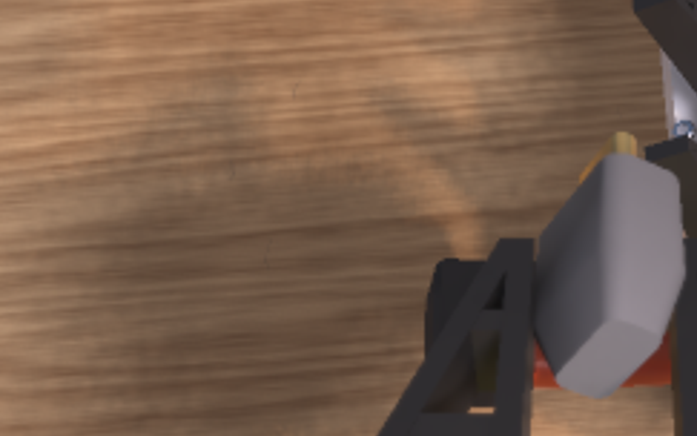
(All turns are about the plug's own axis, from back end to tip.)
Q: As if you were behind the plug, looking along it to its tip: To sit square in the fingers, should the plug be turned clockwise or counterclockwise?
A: Counterclockwise
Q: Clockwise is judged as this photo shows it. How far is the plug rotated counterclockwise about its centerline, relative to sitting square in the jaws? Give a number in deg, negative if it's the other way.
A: -30
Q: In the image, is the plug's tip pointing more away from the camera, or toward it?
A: Away
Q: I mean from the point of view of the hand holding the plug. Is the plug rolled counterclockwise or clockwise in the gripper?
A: Clockwise
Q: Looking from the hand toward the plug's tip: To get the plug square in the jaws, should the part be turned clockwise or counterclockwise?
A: Counterclockwise
